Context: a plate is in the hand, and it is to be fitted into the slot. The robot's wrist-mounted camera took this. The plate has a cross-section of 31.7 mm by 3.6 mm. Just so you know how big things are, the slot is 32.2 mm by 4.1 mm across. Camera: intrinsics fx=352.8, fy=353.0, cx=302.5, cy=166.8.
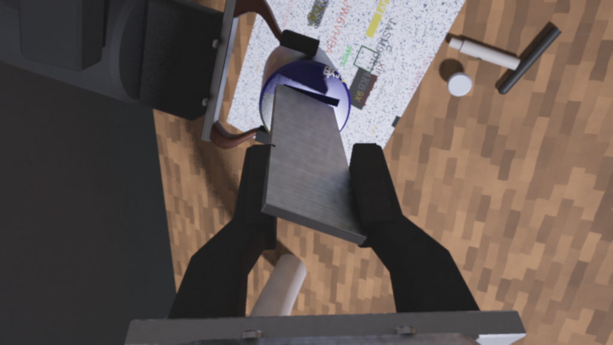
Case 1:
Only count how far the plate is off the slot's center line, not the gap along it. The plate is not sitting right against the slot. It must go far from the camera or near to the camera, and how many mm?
Far from the camera, by 3.6 mm.
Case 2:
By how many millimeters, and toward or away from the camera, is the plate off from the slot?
3.6 mm toward the camera.
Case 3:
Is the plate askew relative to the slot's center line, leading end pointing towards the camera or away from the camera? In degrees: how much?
towards, 4.0 deg
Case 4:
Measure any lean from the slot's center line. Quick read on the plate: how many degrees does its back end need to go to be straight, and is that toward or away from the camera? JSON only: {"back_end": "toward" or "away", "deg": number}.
{"back_end": "toward", "deg": 4.0}
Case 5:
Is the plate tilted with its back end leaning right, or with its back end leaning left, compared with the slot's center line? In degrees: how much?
left, 3.2 deg
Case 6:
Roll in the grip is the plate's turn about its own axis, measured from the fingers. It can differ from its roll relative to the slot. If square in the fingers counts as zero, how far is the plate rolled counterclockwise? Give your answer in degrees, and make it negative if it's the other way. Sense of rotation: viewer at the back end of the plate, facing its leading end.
-25.3
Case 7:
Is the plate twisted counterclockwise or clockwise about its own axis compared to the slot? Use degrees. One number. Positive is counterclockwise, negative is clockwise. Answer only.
-8.3
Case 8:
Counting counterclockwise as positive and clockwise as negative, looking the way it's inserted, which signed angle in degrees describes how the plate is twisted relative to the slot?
-8.3°
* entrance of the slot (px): [310, 95]
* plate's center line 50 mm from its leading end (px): [308, 145]
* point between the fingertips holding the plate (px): [313, 159]
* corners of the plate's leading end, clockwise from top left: [277, 82], [333, 107], [330, 112], [274, 88]
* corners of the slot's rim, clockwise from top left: [283, 84], [339, 99], [337, 106], [281, 91]
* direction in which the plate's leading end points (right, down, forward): [-0.03, -0.54, 0.84]
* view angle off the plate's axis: 21.6 deg
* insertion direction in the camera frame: [-0.07, -0.47, 0.88]
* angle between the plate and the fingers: 18.6 deg
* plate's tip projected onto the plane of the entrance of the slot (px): [302, 91]
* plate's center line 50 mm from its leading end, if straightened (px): [313, 136]
